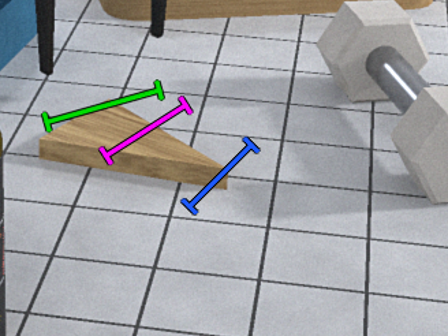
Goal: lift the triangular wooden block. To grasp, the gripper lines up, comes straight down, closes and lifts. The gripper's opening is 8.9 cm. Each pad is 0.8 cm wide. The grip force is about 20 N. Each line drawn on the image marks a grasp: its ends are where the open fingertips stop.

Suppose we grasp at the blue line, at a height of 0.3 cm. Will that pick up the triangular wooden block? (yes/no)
yes
